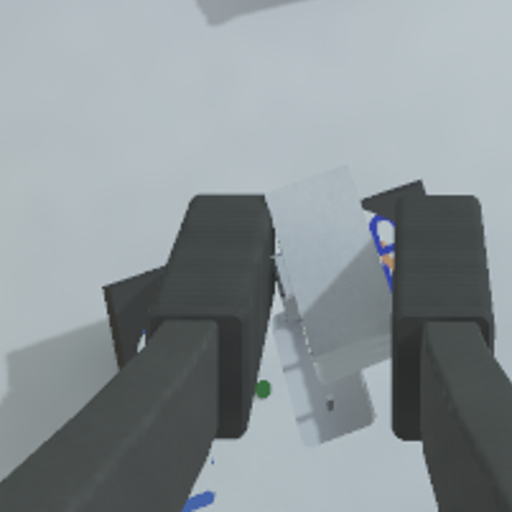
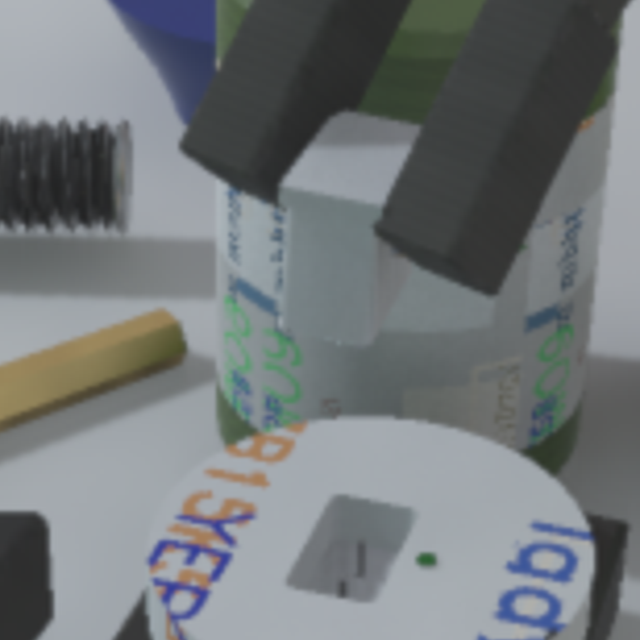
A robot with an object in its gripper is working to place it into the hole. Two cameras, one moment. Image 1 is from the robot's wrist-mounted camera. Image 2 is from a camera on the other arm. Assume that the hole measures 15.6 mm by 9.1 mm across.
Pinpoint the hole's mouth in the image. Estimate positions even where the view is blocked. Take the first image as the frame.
(322, 368)

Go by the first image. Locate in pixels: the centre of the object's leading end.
(336, 300)

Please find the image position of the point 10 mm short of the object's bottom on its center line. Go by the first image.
(332, 271)

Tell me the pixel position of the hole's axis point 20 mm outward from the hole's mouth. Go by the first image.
(317, 316)

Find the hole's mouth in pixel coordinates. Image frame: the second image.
(353, 546)

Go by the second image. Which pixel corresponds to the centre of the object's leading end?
(346, 300)

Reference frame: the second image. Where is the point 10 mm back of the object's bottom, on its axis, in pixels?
(354, 204)

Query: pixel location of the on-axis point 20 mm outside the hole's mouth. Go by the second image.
(360, 375)

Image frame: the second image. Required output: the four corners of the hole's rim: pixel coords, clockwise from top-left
(333, 492), (420, 509), (374, 605), (281, 586)

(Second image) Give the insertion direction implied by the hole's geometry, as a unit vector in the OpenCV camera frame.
[-0.10, 0.86, 0.50]

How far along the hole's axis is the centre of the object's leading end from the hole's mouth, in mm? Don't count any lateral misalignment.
27.1 mm

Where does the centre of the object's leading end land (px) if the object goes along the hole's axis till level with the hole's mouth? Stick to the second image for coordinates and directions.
(338, 535)

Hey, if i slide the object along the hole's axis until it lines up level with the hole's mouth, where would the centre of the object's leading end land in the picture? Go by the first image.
(340, 372)

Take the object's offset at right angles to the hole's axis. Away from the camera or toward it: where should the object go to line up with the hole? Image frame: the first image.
Away from it

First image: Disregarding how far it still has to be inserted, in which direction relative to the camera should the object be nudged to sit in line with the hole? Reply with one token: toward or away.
away

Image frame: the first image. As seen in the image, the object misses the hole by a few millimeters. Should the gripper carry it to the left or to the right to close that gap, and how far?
To the left, 2.2 mm

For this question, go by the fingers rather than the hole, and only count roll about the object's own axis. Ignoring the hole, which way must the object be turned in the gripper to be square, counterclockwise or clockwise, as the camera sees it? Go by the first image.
It must be turned clockwise in the gripper.

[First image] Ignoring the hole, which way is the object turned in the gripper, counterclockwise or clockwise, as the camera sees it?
It's turned counterclockwise in the gripper.

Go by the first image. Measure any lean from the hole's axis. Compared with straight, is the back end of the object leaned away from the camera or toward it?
Toward the camera

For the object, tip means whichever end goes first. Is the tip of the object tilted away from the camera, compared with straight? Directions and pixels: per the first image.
Yes

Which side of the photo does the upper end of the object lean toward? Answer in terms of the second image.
The right.

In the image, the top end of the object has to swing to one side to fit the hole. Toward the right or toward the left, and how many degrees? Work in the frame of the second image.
Toward the left, 2°
